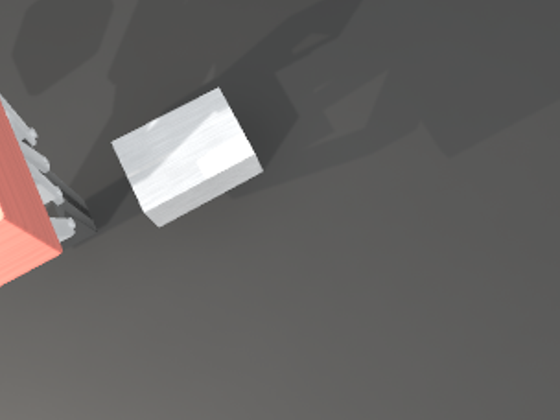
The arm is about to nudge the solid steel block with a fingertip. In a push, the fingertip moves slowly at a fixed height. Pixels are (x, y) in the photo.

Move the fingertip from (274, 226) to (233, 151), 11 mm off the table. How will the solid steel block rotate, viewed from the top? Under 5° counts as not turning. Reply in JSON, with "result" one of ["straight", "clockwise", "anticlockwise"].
{"result": "anticlockwise"}
